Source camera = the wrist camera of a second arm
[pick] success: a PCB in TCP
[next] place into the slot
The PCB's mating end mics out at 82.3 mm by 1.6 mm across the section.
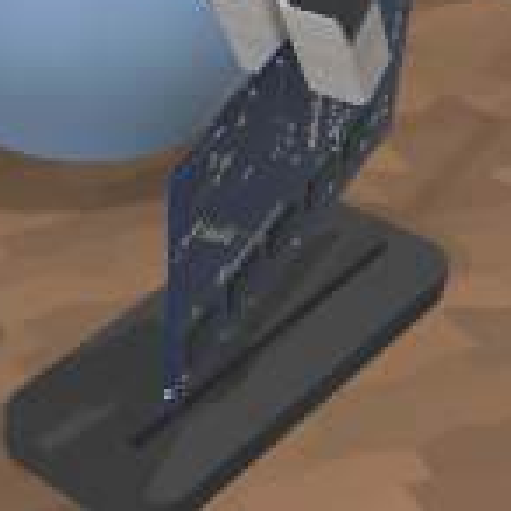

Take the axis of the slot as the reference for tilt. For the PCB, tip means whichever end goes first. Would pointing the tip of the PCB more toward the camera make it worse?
No
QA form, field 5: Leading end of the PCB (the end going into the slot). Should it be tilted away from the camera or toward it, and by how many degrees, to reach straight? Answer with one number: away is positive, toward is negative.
-10.5°
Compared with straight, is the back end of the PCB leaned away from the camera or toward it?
Toward the camera
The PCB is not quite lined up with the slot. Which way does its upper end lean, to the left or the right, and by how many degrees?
To the left, 2.7°
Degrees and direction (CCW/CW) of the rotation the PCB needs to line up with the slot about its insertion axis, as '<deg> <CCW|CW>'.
7.6 CW
